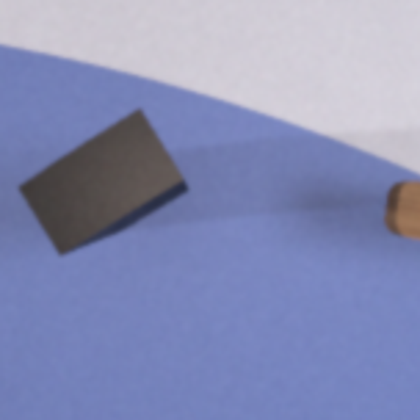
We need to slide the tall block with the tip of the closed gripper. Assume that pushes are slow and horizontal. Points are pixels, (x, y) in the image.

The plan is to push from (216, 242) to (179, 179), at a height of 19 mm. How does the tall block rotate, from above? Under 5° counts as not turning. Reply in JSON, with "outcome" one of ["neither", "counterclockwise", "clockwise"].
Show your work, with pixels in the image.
In the image, it goes mostly up.
The center of mass is at (127, 188). Projected to the push's height, it's at (139, 190).
The push's line passes right of the center of mass.
Pushing up, right of the center of mass, turns it counterclockwise.
Answer: {"outcome": "counterclockwise"}
